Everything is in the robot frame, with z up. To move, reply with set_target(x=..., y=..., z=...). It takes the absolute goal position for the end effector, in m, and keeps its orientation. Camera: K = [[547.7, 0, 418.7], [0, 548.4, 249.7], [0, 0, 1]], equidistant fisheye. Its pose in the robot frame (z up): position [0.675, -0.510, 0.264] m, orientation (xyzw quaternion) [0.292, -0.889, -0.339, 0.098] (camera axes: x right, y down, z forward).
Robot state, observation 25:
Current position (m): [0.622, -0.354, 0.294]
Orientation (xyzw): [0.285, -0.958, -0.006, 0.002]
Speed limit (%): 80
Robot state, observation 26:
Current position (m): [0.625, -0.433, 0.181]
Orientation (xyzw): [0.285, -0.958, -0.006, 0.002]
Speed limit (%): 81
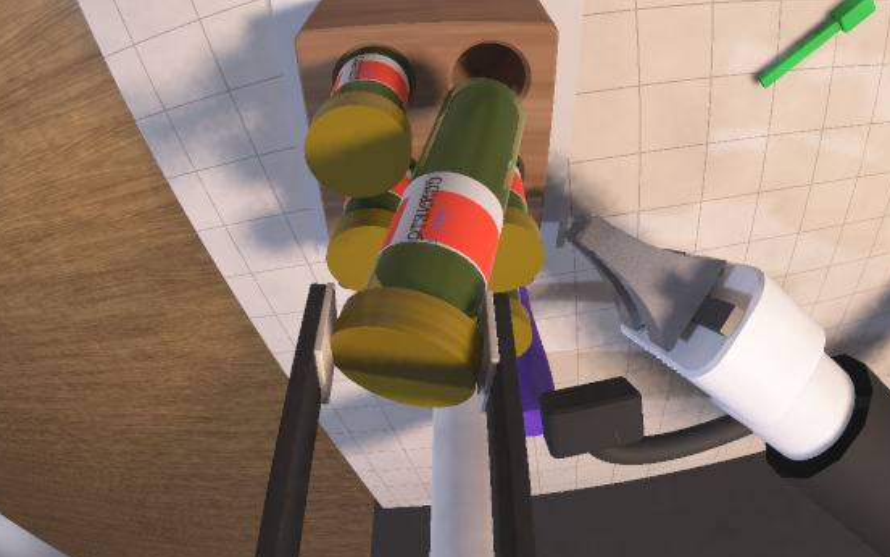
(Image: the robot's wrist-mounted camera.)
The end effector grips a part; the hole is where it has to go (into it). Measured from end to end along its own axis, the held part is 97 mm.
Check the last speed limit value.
81%
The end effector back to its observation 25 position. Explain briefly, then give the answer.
Now at [0.625, -0.433, 0.181]
Move by [-0.003, 0.079, 0.113]
x: 0.625 - 0.003 = 0.622
y: -0.433 + 0.079 = -0.354
z: 0.181 + 0.113 = 0.294
=> set_target(x=0.622, y=-0.354, z=0.294)
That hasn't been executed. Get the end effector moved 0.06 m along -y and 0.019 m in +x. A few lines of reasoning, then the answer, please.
Now at [0.625, -0.433, 0.181]
Move by [0.019, -0.060, 0.000]
x: 0.625 + 0.019 = 0.644
y: -0.433 - 0.060 = -0.493
z: 0.181 + 0.000 = 0.181
=> set_target(x=0.644, y=-0.493, z=0.181)
